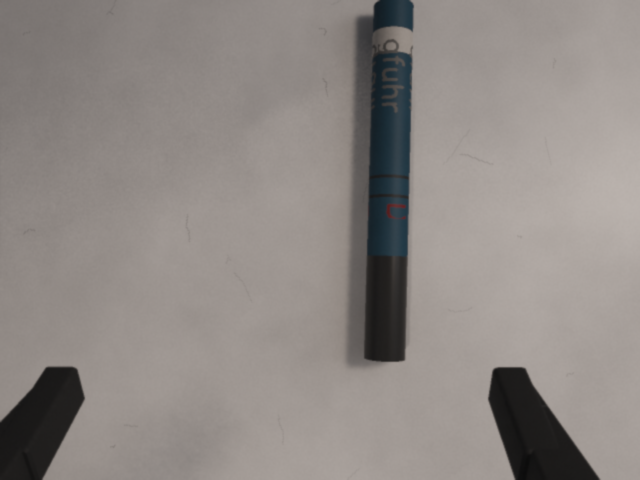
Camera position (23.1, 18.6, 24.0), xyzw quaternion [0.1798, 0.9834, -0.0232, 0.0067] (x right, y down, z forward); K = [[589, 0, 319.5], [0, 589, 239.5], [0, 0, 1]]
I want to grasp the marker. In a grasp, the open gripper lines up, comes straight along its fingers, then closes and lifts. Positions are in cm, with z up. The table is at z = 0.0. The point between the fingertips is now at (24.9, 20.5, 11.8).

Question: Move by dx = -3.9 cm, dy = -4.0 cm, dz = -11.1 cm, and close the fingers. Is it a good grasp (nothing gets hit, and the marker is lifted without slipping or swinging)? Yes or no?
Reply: Yes

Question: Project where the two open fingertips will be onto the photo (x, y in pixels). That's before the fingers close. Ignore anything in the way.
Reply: (258, 198) and (470, 197)

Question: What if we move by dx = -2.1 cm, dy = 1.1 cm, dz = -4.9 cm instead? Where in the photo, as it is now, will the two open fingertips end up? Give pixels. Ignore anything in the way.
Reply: (233, 358) and (526, 359)
